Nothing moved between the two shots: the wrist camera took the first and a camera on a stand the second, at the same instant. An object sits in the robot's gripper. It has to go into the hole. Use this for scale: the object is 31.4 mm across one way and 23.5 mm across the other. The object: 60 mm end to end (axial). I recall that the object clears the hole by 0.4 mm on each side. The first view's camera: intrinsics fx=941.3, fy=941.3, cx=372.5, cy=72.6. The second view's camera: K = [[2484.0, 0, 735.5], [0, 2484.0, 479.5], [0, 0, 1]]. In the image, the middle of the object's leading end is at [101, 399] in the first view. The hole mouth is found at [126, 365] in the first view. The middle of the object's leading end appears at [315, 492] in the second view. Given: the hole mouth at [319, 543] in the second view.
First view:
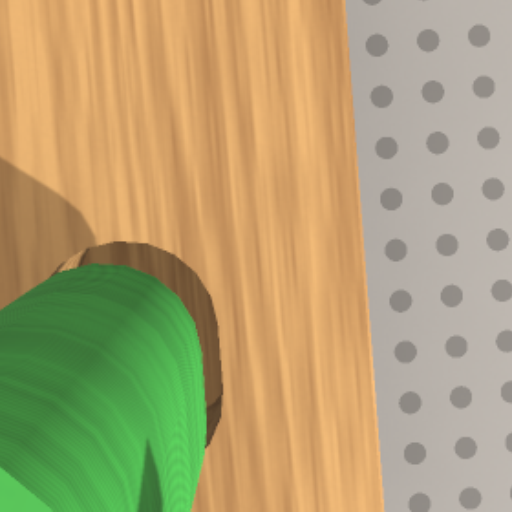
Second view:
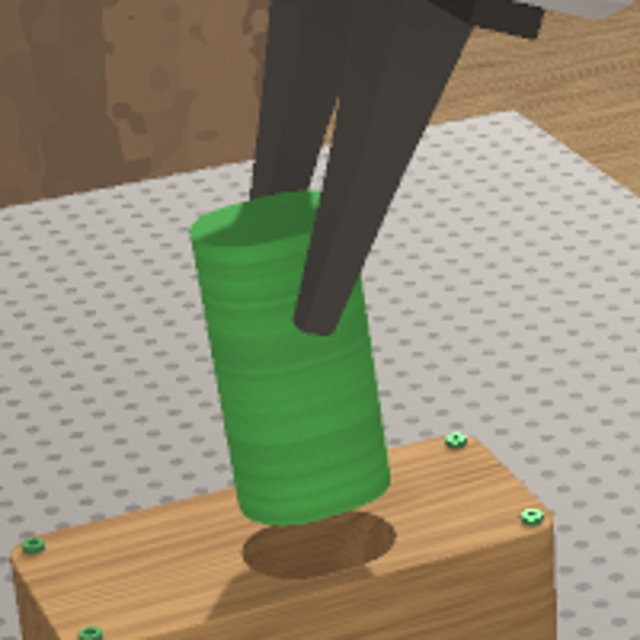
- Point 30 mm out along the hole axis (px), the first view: [57, 465]
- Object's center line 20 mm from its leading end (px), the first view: [60, 462]
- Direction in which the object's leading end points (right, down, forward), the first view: [-0.09, 0.05, 0.99]
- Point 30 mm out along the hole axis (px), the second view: [308, 414]
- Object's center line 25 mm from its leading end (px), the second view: [297, 381]
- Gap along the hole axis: 12.3 mm
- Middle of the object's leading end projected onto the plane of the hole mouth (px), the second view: [319, 543]
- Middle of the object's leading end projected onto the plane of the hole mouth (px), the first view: [125, 365]
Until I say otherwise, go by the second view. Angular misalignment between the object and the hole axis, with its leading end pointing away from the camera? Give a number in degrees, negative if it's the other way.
-2
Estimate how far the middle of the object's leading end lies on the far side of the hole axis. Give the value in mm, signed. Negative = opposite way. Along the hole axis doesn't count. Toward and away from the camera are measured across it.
-0.1
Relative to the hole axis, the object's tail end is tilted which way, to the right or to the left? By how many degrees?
4° left
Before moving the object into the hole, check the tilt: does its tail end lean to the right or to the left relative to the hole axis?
Left
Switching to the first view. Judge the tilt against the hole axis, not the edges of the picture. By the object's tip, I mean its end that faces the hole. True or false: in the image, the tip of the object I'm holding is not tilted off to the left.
False
